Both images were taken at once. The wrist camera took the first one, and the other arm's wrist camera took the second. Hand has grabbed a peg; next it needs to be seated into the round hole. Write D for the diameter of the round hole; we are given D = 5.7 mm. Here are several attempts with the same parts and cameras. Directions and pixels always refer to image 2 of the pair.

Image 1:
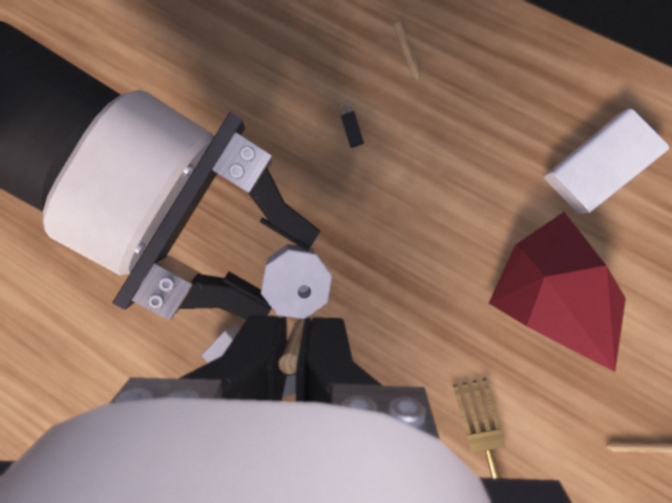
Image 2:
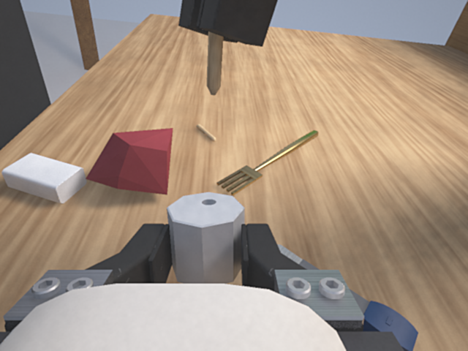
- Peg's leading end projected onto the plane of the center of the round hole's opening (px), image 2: x=215, y=204
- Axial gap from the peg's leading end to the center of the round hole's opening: 41 mm

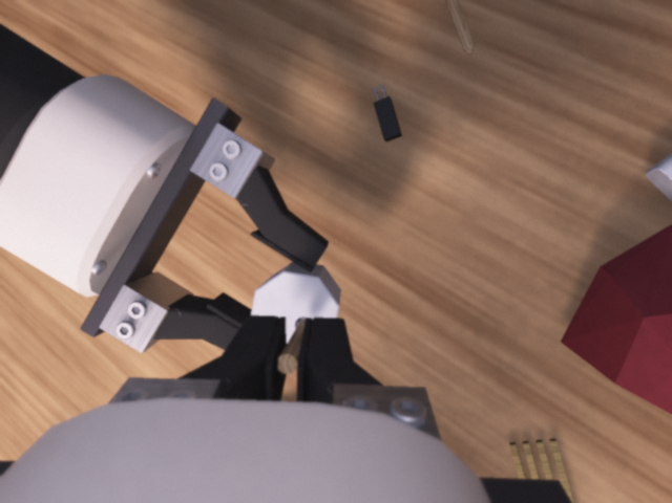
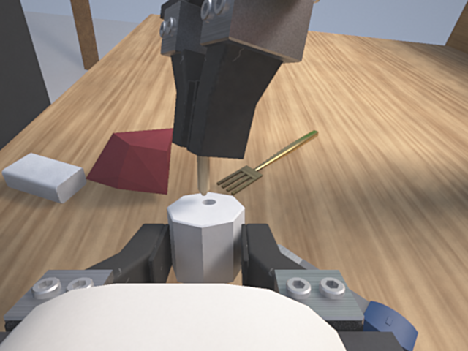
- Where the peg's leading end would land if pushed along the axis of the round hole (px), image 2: x=204, y=201
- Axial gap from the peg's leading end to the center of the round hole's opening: 3 mm

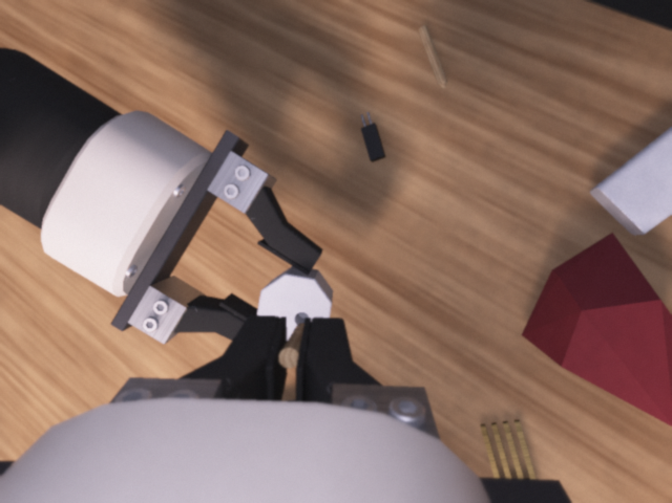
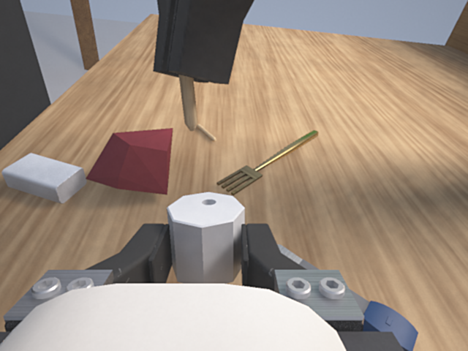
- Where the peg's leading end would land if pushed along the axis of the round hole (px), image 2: x=195, y=201
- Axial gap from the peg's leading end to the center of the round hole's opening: 28 mm

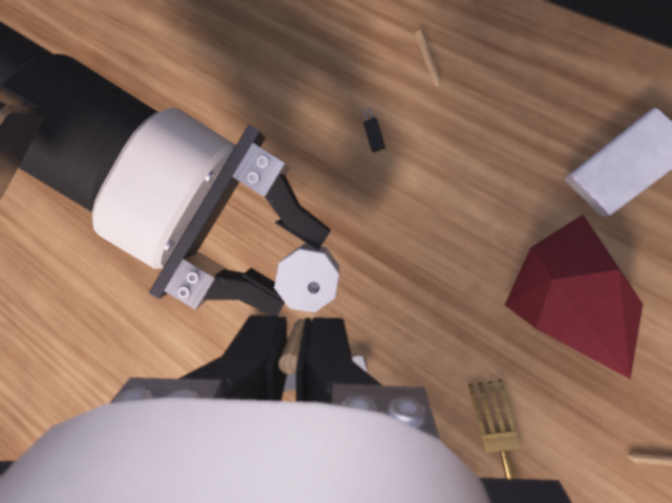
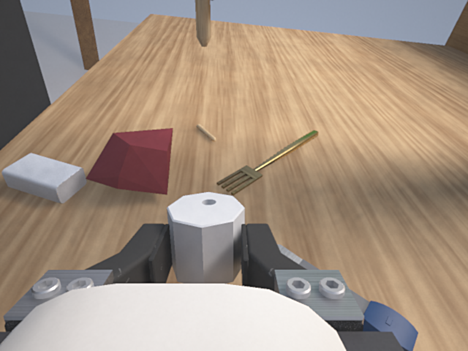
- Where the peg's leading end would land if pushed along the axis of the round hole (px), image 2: x=209, y=202
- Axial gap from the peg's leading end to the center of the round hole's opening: 56 mm
